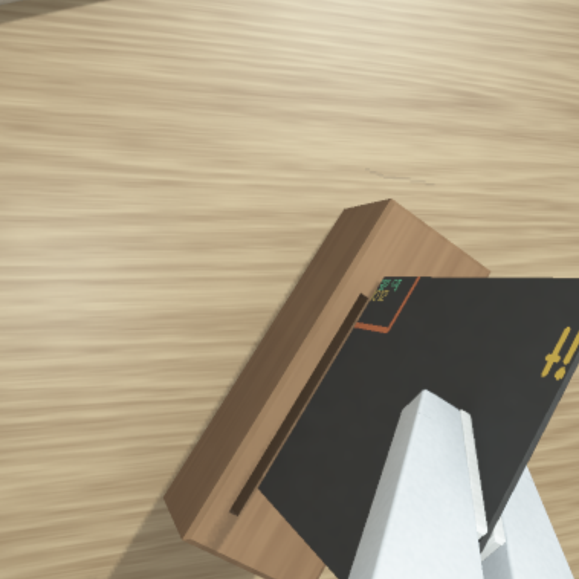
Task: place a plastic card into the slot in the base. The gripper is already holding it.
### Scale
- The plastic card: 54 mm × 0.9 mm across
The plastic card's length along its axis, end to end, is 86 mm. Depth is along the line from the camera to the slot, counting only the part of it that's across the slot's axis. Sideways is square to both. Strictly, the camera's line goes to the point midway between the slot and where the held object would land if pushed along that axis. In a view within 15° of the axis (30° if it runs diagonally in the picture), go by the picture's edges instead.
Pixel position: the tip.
[324, 379]

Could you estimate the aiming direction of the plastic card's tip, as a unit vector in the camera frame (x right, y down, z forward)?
[-0.44, 0.00, 0.90]

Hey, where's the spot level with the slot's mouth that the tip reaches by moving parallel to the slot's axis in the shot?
[321, 378]

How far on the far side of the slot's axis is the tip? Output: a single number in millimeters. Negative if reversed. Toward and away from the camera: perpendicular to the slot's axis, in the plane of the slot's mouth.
2.0

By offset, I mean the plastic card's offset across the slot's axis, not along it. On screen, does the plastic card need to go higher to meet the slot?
No

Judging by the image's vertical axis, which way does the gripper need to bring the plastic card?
Down

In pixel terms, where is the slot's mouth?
[301, 400]

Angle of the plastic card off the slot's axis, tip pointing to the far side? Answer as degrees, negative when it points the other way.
0.3
